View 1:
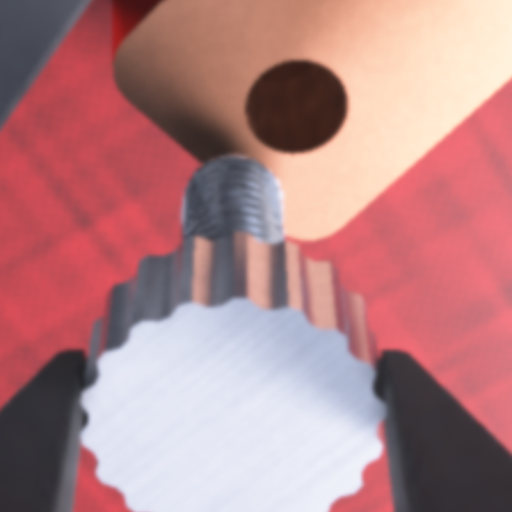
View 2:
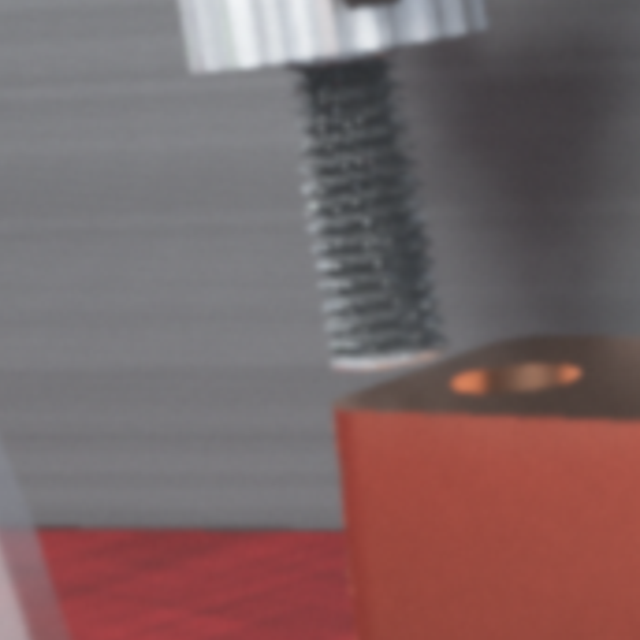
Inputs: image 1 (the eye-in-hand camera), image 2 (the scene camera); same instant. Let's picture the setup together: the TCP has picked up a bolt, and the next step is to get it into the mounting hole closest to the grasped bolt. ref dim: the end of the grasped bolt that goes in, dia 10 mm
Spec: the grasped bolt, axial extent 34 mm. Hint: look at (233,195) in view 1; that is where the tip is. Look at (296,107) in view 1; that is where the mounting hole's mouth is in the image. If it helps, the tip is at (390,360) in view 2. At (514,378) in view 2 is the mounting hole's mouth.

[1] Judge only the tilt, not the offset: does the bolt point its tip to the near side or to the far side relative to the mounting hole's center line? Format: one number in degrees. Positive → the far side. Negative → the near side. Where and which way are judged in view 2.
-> -4
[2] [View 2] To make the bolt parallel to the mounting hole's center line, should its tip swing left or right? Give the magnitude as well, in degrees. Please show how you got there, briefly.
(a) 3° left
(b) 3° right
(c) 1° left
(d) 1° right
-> Tip at (390,360)
20 mm back along its center line: (351,113)
If it were straight, that would be at (366,113)
The difference has a component of 15.3 px left
At about 12.61 px/mm, that's 15.3 / 12.61 = 1.2 mm
Its back end leans asin(1.2 / 20) = 3° that way, so its tip points right
Final answer: a
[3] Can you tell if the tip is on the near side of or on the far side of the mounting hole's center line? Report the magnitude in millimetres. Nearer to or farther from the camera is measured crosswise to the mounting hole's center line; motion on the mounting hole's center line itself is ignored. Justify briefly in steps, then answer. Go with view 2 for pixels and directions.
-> View 2: tip at (390,360), mounting hole at (514,378)
View 1: tip at (233,195), mounting hole at (296,107)
Let g be the gap along the axis, d the offset away from view 2's camera, and s the offset to the right in view 2
s ≈ -9.7 mm
In view 2 it looks 2.4 mm out along the axis: 0.98 g + 0.19 d = 2.4
In view 1 it looks -8.4 mm across the axis (right is positive): -0.9 d + 0.43 s = -8.4
Solving: g = 1.5 mm, d = 4.7 mm
Final answer: 4.7 mm to the far side
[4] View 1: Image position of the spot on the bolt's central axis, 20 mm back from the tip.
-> (233,317)
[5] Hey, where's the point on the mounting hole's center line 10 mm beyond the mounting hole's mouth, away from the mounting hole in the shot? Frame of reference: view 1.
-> (309,154)
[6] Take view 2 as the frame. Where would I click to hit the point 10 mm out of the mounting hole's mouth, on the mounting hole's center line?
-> (503,254)
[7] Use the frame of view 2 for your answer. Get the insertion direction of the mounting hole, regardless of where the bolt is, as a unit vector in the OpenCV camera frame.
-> [0.08, 0.98, 0.19]
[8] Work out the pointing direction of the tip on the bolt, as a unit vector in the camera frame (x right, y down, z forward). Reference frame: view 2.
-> [0.15, 0.98, 0.13]
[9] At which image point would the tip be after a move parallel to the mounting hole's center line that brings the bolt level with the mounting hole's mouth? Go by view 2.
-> (392,379)
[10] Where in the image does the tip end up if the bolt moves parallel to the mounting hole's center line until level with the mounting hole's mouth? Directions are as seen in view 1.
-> (231,188)
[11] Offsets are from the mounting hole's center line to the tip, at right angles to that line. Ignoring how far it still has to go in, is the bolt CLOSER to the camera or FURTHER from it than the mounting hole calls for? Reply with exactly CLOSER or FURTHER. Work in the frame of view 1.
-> FURTHER
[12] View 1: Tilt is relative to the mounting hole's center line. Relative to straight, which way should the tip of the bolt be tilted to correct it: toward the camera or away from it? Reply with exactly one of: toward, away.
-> away
